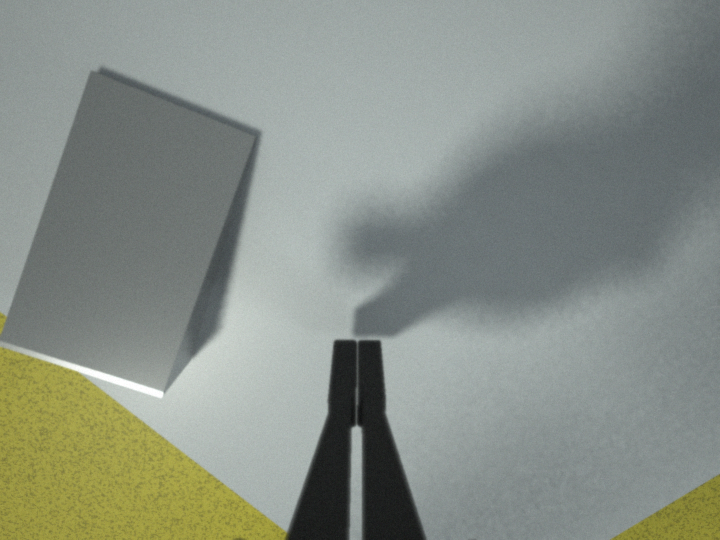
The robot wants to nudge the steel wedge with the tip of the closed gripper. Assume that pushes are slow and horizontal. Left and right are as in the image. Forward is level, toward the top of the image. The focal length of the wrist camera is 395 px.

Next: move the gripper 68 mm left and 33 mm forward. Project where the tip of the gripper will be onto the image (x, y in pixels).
[145, 260]

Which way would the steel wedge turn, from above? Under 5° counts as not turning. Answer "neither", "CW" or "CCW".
CCW

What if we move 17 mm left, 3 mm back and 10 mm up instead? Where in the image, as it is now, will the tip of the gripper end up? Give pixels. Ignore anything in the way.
[304, 375]
